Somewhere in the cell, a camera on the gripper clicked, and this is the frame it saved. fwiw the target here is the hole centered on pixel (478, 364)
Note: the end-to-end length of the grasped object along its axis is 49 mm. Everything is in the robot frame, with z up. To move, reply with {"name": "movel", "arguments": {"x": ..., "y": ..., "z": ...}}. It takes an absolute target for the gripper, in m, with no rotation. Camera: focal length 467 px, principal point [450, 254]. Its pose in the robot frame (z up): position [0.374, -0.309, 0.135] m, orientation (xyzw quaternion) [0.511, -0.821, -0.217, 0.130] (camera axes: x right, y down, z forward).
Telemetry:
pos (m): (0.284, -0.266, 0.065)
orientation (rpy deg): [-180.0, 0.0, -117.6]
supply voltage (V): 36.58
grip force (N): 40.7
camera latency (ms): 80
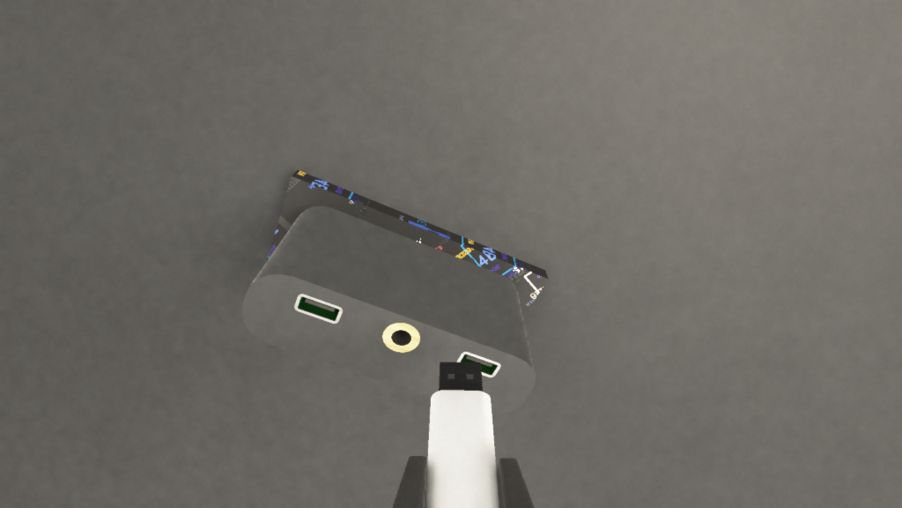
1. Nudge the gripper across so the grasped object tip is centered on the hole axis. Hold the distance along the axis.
{"name": "movel", "arguments": {"x": 0.267, "y": -0.265, "z": 0.065}}
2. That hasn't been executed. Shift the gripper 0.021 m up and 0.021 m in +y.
{"name": "movel", "arguments": {"x": 0.284, "y": -0.245, "z": 0.086}}
